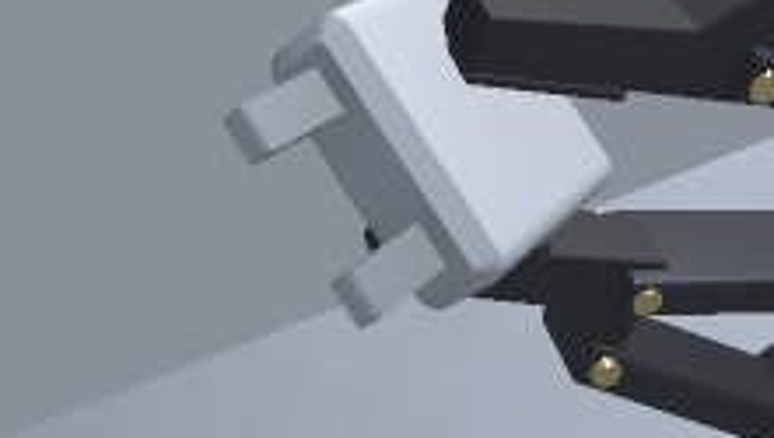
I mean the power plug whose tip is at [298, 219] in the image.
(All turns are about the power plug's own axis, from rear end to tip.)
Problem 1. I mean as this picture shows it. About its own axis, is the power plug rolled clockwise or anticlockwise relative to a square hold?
clockwise
